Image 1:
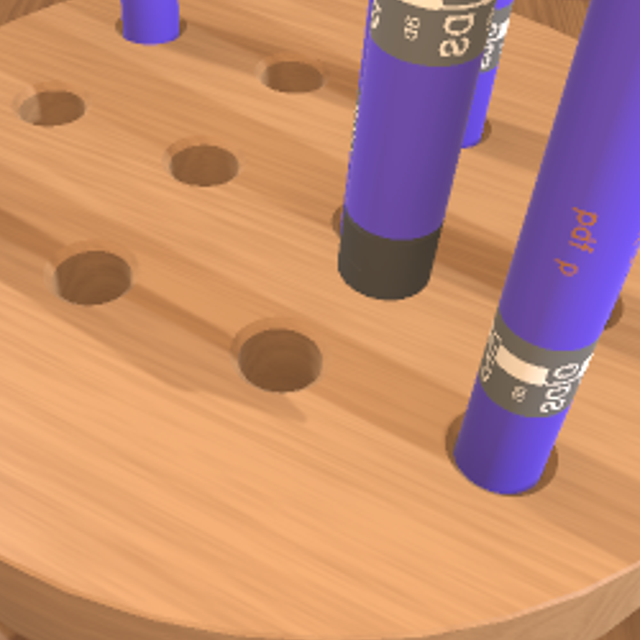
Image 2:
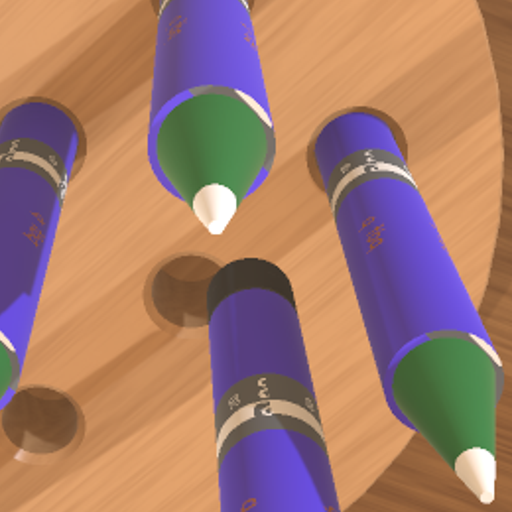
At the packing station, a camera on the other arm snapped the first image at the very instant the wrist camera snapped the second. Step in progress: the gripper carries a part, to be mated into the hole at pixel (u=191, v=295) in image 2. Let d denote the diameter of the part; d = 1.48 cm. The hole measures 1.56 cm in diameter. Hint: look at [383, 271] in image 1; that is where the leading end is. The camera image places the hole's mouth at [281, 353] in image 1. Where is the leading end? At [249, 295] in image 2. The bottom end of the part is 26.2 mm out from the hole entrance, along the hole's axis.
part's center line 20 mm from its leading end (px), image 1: [402, 170]
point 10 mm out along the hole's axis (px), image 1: [283, 315]
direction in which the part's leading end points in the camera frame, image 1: [-0.04, 0.67, 0.74]
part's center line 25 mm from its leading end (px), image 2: [259, 364]
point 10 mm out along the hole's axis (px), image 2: [191, 318]
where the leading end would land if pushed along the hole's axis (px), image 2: [243, 236]
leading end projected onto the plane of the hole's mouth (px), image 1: [364, 379]
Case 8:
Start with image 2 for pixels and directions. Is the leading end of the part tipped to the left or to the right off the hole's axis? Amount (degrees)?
1 degree left
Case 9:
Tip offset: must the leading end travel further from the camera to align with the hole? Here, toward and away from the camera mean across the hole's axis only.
yes
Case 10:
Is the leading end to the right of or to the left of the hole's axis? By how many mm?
10.5 mm right
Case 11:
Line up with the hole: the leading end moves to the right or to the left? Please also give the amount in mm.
10.5 mm left
